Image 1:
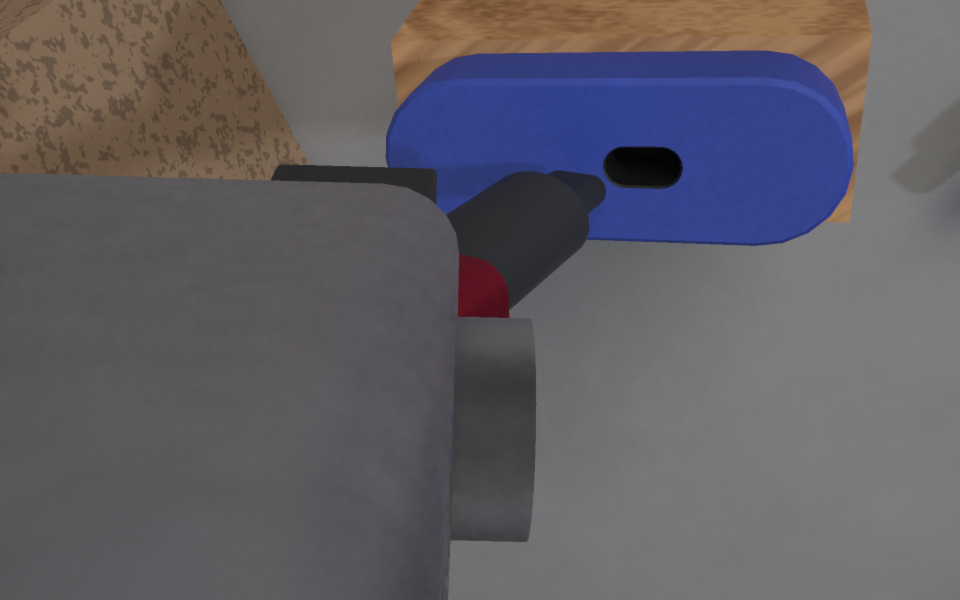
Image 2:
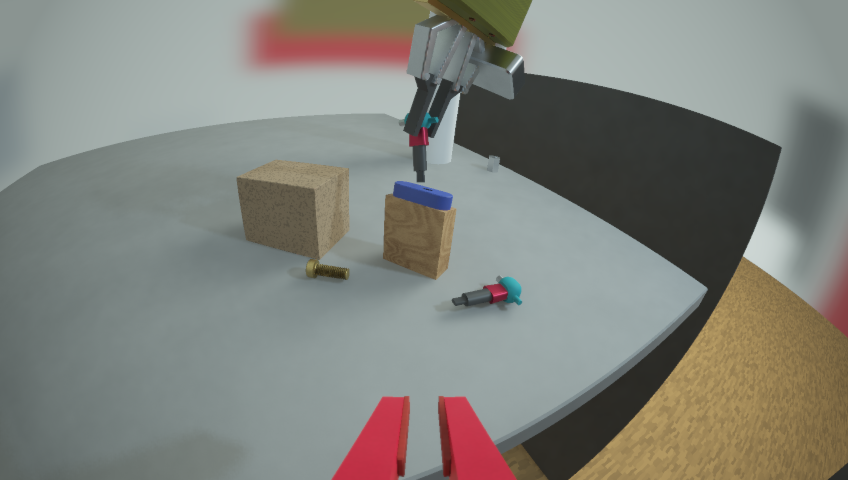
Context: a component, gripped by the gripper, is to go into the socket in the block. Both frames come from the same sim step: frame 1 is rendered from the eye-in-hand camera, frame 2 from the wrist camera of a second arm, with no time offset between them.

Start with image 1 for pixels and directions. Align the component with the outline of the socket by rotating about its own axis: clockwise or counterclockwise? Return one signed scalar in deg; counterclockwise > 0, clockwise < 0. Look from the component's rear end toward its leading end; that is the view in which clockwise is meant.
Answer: 1
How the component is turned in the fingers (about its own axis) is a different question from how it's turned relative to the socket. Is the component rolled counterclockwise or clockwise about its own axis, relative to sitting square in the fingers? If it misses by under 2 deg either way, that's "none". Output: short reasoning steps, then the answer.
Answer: Across its leading end, its midline runs from [576, 201] to [576, 171]
Square in the fingers, that would run from [575, 201] to [578, 172]
So it's rolled about 6° counterclockwise
Answer: counterclockwise
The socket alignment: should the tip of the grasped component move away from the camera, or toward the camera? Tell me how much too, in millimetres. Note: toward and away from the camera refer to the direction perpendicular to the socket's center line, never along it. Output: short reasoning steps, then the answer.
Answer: Image 1: leading end at [576, 186], socket at [642, 167]
Image 2: leading end at [420, 182], socket at [427, 189]
Let g be the gap along the axis, d the offset away from image 1's camera, and s the offset to the right in image 1
s ≈ -6.1 mm
In image 1 it looks 3.7 mm out along the axis: 0.37 g + 0.92 d + 0.07 s = 3.7
In image 2 it looks 4.6 mm out along the axis: 0.98 g - 0.14 d - 0.13 s = 4.6
Solving: g = 4.3 mm, d = 2.8 mm
Answer: toward, 2.8 mm
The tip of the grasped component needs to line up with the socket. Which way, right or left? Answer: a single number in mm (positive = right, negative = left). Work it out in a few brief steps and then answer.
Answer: Leading end at [576, 186], socket at [642, 167]
Gap along the axis ≈ 4.2 mm
Pushed straight in, it lands at [582, 172]
Its miss has a component of 55.1 px left
Scale that way ≈ 9.08 px/mm
Offset = 55.1 / 9.08 = 6.1 mm
Answer: 6.1
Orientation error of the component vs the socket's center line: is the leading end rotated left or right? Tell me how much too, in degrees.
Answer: right, 16 deg
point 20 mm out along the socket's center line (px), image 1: [620, 247]
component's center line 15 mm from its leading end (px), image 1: [510, 236]
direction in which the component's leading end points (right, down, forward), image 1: [0.50, -0.41, 0.77]
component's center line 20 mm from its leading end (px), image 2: [419, 157]
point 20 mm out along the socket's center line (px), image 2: [432, 165]
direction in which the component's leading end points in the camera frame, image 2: [0.05, 0.98, 0.18]
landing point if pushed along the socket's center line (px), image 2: [420, 187]
